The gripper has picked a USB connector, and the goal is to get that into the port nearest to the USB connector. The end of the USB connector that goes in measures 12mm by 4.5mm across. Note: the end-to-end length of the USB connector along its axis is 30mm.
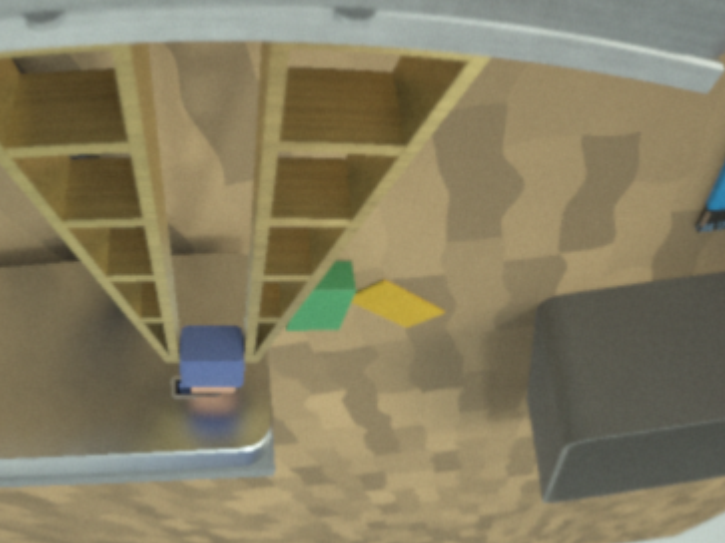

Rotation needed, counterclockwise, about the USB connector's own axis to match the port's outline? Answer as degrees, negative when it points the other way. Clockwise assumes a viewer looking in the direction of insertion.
+3
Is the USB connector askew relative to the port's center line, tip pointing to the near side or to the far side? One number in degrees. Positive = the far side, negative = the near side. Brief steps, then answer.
Tip at (212, 384)
20 mm back along its center line: (212, 358)
If it were straight, that would be at (212, 358)
The difference has a component of 0.0 px to the far side
At about 3.58 px/mm, that's 0.0 / 3.58 = 0.0 mm
Its rear end leans asin(0.0 / 20) = 0° that way
Final answer: 0
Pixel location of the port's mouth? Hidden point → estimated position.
(196, 386)
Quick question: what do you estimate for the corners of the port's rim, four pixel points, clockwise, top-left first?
(174, 379), (217, 377), (218, 393), (174, 395)
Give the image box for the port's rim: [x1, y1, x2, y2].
[174, 377, 218, 395]
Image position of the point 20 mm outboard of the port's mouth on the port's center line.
(193, 360)
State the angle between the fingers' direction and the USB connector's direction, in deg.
0
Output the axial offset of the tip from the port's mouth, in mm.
2.1
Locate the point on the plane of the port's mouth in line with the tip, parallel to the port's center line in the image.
(213, 387)
